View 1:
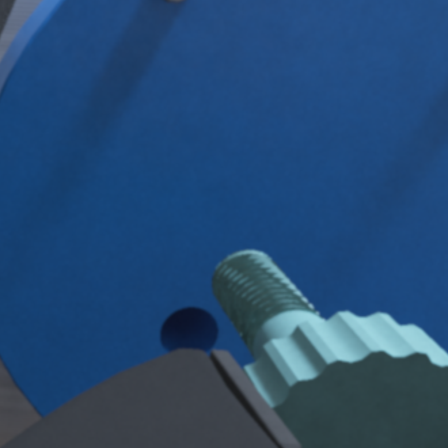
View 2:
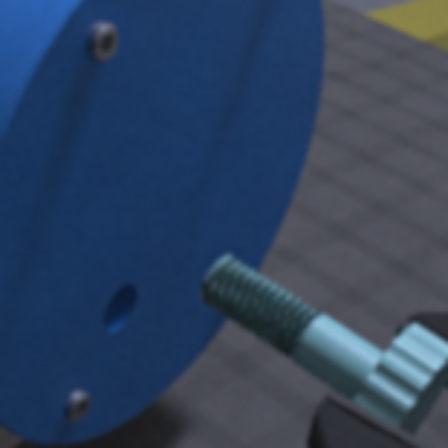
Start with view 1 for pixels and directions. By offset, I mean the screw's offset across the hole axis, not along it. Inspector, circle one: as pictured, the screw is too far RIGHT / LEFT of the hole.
Right

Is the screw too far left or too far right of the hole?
right

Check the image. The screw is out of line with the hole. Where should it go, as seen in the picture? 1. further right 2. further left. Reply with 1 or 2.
2

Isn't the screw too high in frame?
Yes

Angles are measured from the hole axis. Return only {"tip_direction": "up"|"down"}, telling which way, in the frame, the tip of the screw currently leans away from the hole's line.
{"tip_direction": "up"}
